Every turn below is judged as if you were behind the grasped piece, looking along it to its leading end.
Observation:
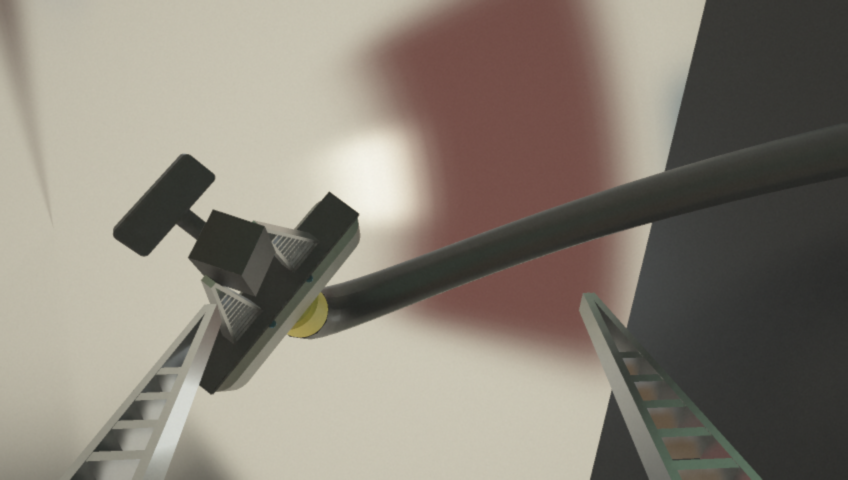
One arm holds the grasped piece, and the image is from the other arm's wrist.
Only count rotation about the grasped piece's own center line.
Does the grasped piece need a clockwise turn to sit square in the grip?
No
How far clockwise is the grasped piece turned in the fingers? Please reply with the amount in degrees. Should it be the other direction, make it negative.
19
